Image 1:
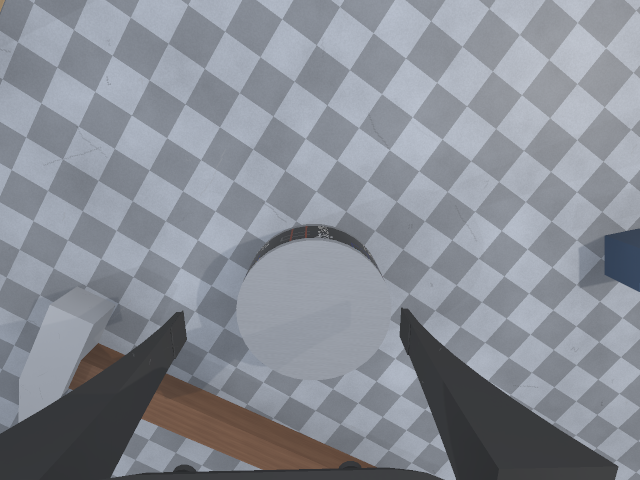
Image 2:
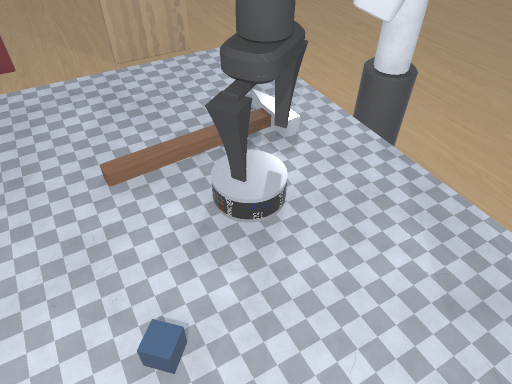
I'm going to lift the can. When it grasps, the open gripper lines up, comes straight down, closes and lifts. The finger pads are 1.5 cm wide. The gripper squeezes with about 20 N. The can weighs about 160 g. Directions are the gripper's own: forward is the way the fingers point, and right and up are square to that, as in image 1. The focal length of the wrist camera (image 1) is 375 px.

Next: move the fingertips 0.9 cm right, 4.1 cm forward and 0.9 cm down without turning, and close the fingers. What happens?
It's held firmly, and lifts cleanly.
